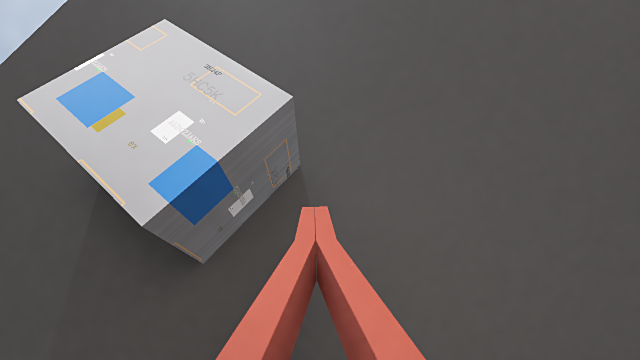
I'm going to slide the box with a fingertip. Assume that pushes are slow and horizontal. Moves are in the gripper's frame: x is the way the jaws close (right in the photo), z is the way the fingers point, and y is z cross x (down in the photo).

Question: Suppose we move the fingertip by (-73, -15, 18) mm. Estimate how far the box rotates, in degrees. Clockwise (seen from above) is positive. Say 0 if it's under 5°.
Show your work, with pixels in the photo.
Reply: The push goes from (315, 224) to (173, 185).
In the photo, it goes mostly left.
The center of mass is at (183, 138). Projected to the push's height, it's at (163, 108).
The push's line passes below the center of mass.
Pushing left, below the center of mass, turns it clockwise.
Answer: 11
